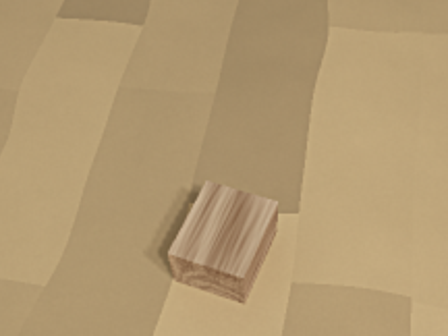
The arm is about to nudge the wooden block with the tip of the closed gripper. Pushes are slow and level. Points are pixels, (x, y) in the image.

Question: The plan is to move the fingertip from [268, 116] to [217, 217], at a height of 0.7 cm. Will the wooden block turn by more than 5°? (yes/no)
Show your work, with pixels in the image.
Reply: In the image, it goes mostly down.
The center of mass is at [225, 241].
The push's line passes left of the center of mass.
Pushing down, left of the center of mass, turns it counterclockwise.
Answer: yes
